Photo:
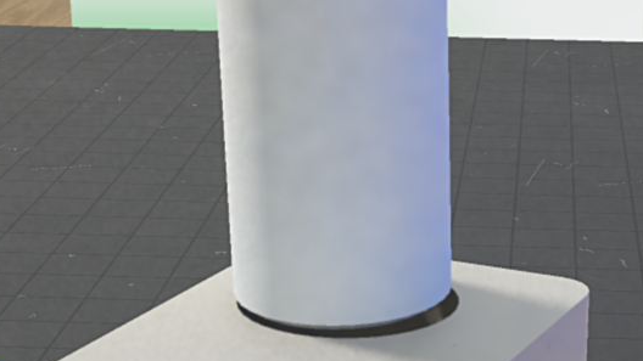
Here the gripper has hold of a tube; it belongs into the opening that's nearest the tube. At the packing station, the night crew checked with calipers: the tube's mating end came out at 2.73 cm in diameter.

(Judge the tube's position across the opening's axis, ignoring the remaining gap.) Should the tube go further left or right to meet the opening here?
right
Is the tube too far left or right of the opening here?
left
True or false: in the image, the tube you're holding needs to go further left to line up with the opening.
False
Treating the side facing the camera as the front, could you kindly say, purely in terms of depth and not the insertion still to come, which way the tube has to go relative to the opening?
Toward the front
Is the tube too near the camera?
No
